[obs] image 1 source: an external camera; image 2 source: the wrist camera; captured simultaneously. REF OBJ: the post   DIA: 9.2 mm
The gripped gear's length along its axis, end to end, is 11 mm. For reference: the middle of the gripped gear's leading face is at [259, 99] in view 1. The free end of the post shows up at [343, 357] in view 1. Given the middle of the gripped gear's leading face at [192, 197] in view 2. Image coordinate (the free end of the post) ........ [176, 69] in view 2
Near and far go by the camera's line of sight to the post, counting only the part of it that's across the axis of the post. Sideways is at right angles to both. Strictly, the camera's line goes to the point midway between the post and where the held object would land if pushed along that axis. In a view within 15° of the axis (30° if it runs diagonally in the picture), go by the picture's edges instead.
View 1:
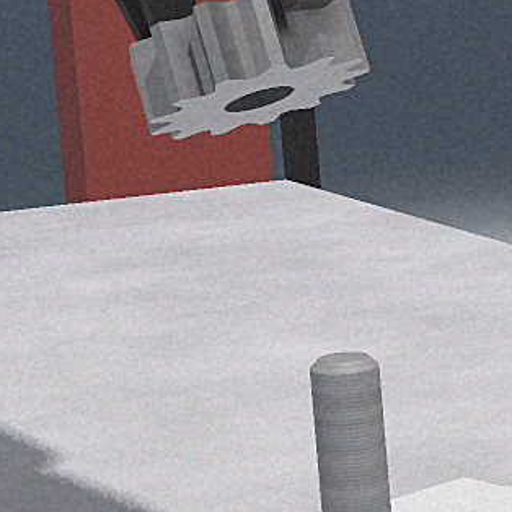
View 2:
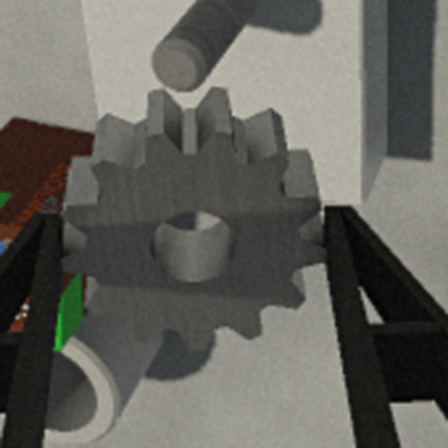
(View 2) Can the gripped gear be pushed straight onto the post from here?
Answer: No. Tilt the gripped gear's rear end 17° left and 12° farther from the camera, pivoting on its leading end. Move the gripped gear 12 mm left and 8 mm farther from the camera. Then slide it straight on.
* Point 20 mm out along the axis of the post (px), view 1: [330, 207]
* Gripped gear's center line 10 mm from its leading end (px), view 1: [239, 32]
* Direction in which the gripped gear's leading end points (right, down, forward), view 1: [0.27, 0.93, -0.26]
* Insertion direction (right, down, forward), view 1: [0.09, 1.00, 0.03]
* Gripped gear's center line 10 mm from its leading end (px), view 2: [193, 242]
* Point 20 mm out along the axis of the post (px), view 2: [127, 130]
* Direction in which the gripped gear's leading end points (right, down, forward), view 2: [-0.02, -0.55, 0.83]
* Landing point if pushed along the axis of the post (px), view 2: [267, 79]
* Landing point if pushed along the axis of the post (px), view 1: [280, 344]
